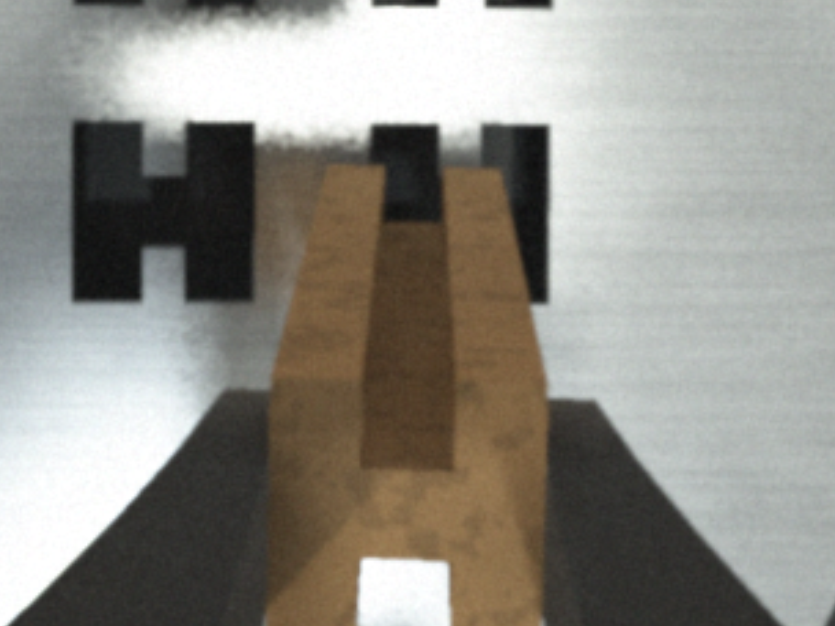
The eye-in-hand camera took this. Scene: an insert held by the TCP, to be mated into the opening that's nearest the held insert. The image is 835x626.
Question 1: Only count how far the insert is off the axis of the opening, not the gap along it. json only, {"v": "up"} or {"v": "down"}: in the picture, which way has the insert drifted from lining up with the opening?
{"v": "down"}
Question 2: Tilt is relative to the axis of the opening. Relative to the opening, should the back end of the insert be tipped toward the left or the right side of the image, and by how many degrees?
Toward the right side, 6 degrees
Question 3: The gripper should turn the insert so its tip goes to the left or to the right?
So the tip goes to the left.
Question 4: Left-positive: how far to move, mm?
-6.5 mm
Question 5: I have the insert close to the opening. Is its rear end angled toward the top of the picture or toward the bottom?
Bottom
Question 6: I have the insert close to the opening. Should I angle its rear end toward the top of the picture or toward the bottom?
Top
